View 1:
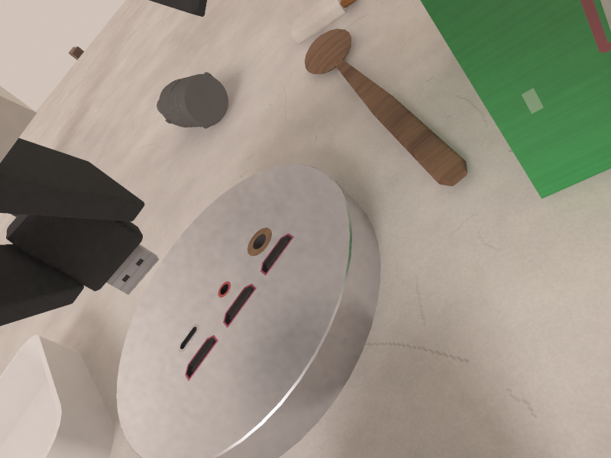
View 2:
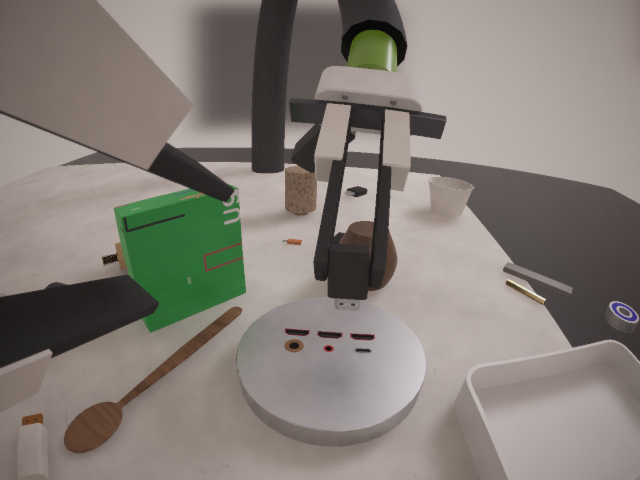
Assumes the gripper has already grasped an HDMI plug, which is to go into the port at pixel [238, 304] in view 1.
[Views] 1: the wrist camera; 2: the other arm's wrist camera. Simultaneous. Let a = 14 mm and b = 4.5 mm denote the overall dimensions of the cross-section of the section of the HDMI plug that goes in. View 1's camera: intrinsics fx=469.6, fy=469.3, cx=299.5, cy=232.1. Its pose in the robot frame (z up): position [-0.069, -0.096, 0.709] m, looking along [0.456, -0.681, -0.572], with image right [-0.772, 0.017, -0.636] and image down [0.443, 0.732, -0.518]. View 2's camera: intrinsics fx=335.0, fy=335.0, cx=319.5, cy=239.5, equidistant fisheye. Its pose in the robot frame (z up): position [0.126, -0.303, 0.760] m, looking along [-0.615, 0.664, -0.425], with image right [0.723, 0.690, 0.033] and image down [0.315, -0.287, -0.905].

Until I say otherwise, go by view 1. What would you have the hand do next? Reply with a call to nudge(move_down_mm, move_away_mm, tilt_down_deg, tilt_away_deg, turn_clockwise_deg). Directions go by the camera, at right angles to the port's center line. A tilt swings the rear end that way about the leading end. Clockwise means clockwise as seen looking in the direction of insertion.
nudge(-6.8, -10.8, 2, 2, -4)
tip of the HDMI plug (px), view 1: (142, 274)
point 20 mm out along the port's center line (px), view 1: (190, 275)
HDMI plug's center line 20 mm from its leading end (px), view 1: (85, 239)
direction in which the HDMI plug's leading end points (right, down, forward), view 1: [0.60, 0.54, 0.59]
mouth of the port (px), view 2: (329, 335)
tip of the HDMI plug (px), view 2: (347, 308)
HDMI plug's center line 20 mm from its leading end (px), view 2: (348, 276)
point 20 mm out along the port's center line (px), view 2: (331, 309)
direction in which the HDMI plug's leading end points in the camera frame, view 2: [0.01, 0.92, 0.40]
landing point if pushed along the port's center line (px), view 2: (343, 346)
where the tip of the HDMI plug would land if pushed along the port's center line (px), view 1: (212, 313)

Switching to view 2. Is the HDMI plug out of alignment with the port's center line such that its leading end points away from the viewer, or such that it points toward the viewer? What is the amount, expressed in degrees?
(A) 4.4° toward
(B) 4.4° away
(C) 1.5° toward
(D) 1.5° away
C
